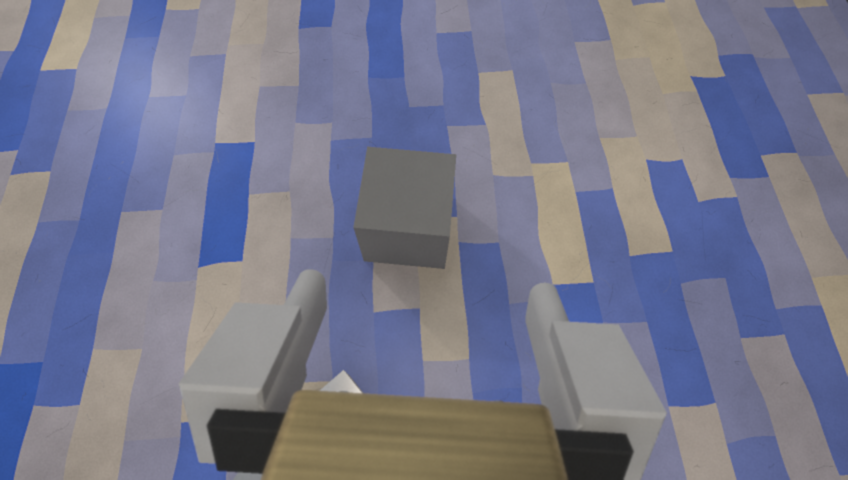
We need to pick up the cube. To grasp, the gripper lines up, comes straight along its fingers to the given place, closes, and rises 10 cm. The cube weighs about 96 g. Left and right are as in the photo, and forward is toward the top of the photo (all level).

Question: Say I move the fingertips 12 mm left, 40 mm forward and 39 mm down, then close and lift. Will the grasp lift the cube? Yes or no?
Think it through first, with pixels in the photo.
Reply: Open fingertips: (323, 237) and (477, 245)
Their height above the table: 49 mm
Way in: clear.
Between the pads: nothing. They close 5 mm short of it.
Answer: No
